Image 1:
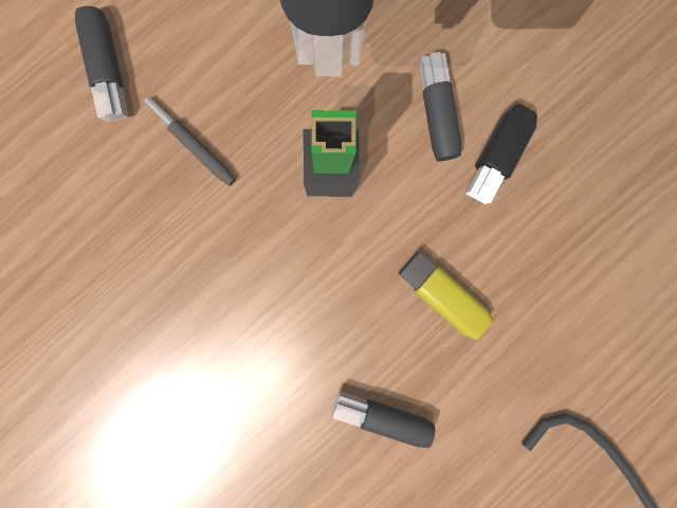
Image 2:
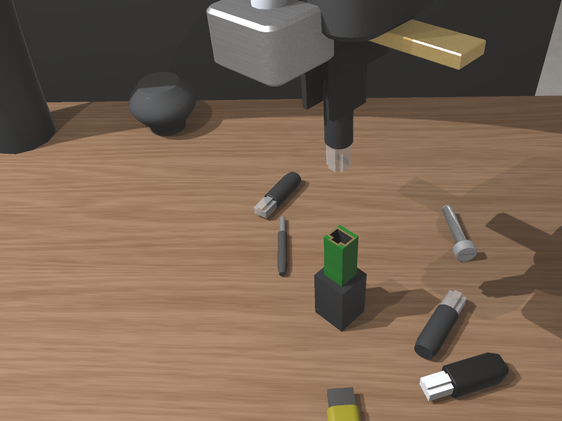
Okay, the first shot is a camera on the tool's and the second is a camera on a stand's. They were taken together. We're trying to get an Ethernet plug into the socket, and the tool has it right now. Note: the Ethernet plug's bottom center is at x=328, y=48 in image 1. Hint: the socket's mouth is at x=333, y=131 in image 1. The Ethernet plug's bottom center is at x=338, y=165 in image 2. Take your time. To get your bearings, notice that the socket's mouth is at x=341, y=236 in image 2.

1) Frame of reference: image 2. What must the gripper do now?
Shift the Ethernet plug 2 mm right and 2 mm to the near side. Then slide it straight in.
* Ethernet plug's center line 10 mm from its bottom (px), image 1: x=327, y=15
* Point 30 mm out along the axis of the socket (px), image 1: x=337, y=93
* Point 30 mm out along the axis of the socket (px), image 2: x=341, y=197
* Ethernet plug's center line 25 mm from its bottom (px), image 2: x=338, y=124
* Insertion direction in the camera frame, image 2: [0.06, 0.74, 0.67]
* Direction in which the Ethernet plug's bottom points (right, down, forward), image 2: [0.07, 0.76, 0.65]
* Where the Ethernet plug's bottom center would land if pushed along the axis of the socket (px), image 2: x=338, y=234
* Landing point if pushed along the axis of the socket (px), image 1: x=326, y=131

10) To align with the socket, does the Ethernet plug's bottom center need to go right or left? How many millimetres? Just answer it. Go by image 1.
Right, 2 mm

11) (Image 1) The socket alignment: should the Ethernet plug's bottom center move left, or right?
Right
